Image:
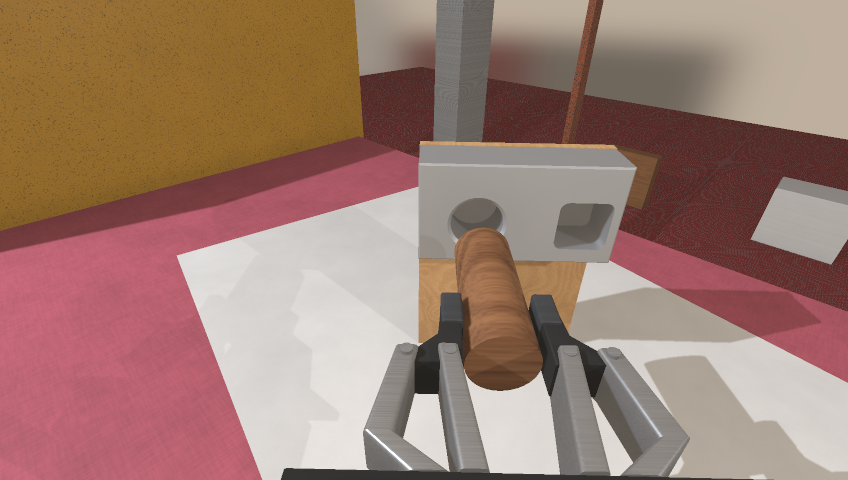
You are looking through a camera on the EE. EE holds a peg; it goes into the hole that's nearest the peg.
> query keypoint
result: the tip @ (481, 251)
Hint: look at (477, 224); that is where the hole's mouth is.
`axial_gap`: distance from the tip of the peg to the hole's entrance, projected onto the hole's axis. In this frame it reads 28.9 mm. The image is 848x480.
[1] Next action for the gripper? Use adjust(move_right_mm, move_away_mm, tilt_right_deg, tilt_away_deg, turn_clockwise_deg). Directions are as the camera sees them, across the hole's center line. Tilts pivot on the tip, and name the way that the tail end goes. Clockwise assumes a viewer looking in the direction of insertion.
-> adjust(0.0, 0.0, -1, 0, 0)
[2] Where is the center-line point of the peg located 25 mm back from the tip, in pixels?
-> (486, 279)
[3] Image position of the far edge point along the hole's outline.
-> (480, 246)
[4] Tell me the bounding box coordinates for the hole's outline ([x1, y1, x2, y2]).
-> [450, 201, 503, 246]
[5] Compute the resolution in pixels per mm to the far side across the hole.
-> 1.5
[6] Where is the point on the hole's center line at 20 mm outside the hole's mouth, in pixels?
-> (480, 242)
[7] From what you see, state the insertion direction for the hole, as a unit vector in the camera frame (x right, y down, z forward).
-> [0.03, -0.52, 0.85]
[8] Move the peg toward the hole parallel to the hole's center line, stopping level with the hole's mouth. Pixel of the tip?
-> (477, 224)
